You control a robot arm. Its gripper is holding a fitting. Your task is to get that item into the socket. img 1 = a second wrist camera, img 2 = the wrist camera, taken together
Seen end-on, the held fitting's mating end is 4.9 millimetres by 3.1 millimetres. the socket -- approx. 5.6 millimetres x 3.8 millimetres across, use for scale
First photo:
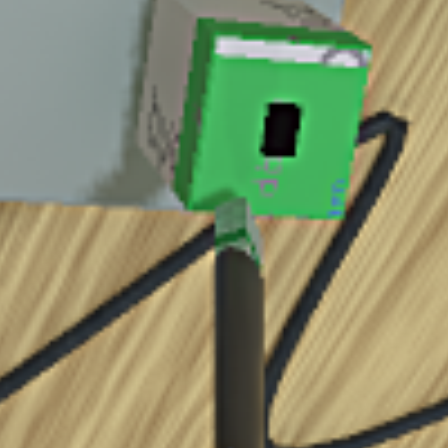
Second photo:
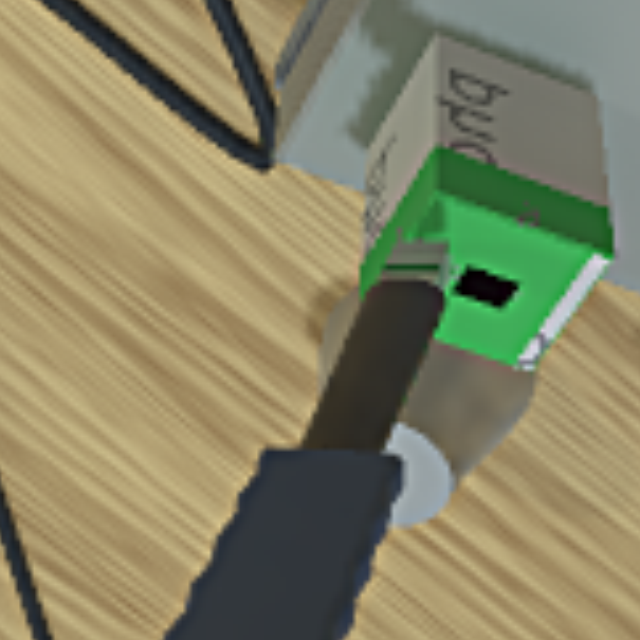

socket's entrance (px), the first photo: (281, 130)
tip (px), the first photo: (239, 206)
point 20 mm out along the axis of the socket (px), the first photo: (346, 191)
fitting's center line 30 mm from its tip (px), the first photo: (238, 395)
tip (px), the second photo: (428, 246)
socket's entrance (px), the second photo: (485, 287)
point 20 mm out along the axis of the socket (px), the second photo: (487, 442)
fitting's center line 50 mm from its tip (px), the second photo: (310, 517)
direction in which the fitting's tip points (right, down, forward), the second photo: [0.28, -0.24, 0.93]
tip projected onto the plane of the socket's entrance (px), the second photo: (428, 233)
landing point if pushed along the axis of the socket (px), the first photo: (234, 200)
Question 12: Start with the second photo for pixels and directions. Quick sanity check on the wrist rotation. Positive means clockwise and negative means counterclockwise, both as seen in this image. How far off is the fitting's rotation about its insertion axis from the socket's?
-29°
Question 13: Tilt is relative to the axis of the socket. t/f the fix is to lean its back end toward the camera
false
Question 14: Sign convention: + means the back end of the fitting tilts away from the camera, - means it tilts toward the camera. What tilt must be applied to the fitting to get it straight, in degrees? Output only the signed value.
+19
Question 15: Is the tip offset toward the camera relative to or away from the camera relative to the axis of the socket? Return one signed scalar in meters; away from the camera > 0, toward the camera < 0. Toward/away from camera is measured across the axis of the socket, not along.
-0.0069
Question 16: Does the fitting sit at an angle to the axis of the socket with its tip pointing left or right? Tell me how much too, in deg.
right, 8°
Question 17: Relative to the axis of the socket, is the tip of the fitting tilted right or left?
right
